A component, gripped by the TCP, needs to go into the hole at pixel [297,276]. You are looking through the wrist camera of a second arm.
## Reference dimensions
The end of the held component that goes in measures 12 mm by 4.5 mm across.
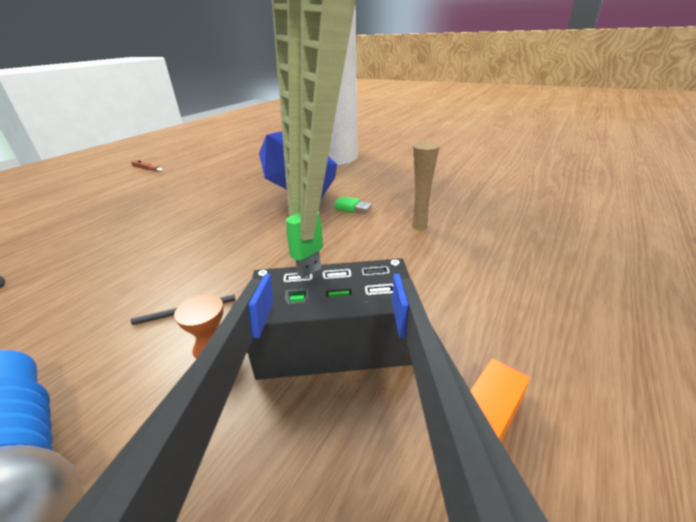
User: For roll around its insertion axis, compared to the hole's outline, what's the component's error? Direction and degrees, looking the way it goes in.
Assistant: Counterclockwise 40.8°

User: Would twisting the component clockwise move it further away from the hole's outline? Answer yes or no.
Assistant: No

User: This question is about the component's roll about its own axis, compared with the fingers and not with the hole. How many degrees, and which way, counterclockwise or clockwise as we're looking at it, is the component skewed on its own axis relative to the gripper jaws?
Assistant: 15.5 degrees counterclockwise

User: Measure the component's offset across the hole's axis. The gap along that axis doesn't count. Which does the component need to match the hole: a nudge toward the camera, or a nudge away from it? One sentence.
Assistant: It needs a nudge away from the camera.

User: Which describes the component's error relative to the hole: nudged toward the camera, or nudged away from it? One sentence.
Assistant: It's nudged toward the camera.

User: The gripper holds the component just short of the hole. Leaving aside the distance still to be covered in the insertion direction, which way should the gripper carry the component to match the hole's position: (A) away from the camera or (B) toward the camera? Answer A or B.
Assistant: A

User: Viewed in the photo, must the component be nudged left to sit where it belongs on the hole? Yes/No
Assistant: Yes
